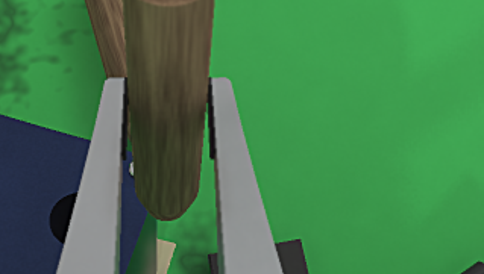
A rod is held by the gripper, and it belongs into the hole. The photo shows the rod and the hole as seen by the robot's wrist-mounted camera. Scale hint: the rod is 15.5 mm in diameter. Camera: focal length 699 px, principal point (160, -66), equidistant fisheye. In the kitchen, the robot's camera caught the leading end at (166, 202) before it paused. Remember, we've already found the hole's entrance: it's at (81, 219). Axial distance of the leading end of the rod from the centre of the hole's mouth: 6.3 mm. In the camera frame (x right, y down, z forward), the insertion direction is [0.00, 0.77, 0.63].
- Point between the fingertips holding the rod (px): (167, 83)
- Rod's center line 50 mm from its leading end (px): (167, 87)
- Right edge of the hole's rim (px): (114, 217)
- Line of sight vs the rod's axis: 26.9°
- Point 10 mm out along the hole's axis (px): (77, 201)
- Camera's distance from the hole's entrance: 18.5 cm
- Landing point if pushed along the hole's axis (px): (166, 214)
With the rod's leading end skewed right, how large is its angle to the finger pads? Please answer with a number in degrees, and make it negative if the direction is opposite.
+0.1
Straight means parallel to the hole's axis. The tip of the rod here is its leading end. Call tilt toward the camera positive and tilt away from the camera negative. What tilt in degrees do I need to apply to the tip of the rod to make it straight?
+1.9°
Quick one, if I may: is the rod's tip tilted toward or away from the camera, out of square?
Away
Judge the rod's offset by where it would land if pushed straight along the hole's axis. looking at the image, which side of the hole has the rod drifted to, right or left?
right
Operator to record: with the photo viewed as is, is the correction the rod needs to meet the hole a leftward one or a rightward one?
Leftward
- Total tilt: 1.9°
